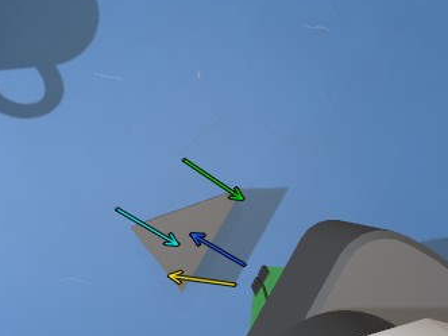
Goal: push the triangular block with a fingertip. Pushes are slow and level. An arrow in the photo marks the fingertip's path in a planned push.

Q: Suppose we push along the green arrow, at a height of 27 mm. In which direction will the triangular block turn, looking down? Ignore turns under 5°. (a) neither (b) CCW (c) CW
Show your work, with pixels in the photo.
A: The push goes from (184, 160) to (242, 198).
In the photo, it goes mostly right.
The center of mass is at (186, 233).
The push's line passes above the center of mass.
Pushing right, above the center of mass, turns it clockwise.
Answer: c
